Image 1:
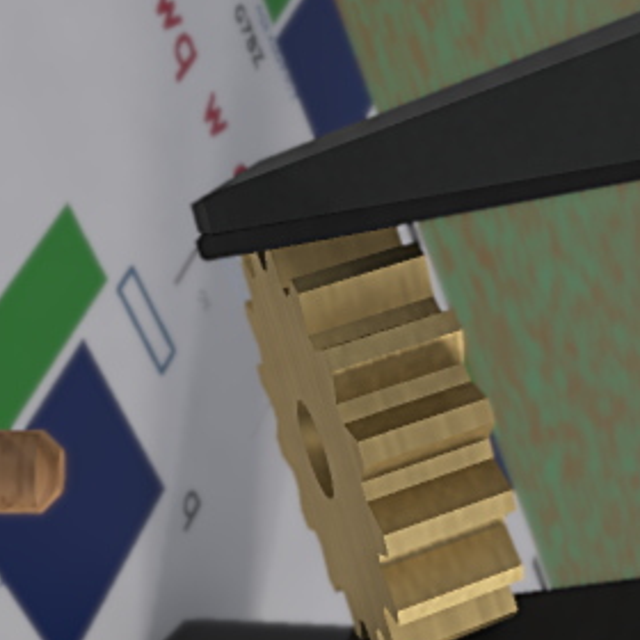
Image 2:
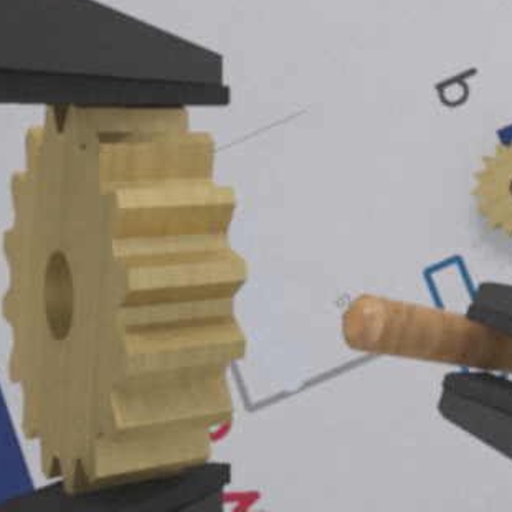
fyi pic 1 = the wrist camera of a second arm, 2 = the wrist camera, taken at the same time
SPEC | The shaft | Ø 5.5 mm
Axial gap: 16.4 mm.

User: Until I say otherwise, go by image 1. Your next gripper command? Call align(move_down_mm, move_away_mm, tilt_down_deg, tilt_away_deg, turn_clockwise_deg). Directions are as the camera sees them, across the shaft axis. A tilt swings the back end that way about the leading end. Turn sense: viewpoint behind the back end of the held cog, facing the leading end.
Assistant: align(1.5, -5.9, 19, -11, 0)
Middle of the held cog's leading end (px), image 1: (314, 449)
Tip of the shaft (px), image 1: (61, 471)
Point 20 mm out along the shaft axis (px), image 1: (367, 471)
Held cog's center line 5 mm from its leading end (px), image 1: (381, 427)
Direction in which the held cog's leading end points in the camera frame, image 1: [-0.91, 0.28, -0.30]
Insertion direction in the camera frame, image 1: [-1.00, -0.01, -0.10]
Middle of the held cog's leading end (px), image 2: (167, 285)
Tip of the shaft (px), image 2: (353, 320)
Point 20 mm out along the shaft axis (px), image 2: (177, 288)
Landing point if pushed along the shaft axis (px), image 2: (309, 311)
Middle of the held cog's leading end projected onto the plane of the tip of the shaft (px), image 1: (76, 449)
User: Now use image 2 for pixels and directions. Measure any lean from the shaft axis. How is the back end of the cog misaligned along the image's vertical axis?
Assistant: Tilted down
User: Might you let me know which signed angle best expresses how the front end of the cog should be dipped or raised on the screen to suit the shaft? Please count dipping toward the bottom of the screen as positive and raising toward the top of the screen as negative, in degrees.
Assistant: +15°
